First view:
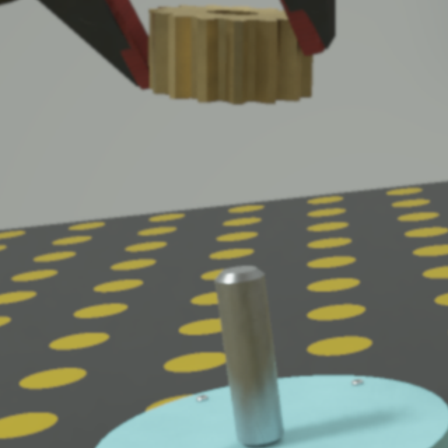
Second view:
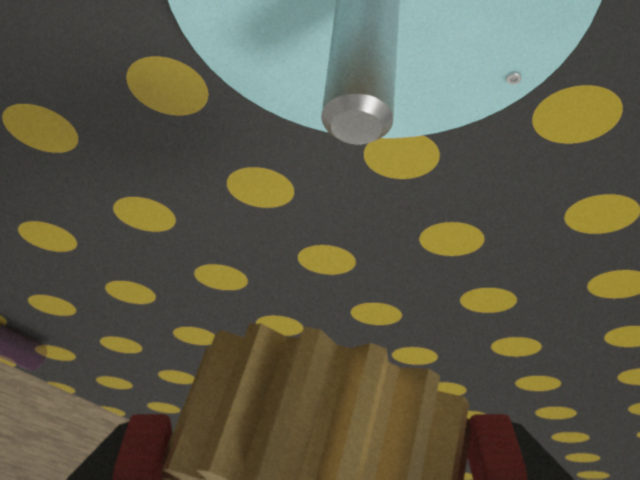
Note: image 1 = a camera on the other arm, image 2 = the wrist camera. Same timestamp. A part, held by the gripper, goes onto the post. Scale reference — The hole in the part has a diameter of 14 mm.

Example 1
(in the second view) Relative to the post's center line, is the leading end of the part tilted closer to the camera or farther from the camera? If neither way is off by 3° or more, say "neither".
neither

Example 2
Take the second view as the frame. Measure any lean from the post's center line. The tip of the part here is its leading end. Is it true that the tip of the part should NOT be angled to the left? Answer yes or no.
no

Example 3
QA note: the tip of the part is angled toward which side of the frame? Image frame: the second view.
Right

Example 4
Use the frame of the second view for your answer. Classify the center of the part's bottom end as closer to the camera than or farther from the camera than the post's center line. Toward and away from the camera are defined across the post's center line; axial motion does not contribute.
Farther

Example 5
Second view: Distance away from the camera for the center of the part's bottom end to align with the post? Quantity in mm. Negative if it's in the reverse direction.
-9.3
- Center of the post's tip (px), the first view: (238, 270)
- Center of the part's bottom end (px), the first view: (231, 91)
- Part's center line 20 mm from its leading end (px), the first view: (232, 15)
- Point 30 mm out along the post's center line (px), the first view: (224, 160)
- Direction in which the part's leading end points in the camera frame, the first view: [-0.05, 0.94, 0.33]
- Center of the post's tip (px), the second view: (356, 127)
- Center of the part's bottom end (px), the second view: (335, 389)
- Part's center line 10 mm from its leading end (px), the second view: (319, 450)
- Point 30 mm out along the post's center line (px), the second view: (343, 268)
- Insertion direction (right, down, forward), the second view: [0.10, -0.85, 0.52]
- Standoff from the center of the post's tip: 47.2 mm
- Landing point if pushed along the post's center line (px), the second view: (356, 159)
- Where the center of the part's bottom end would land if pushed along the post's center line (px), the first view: (254, 262)
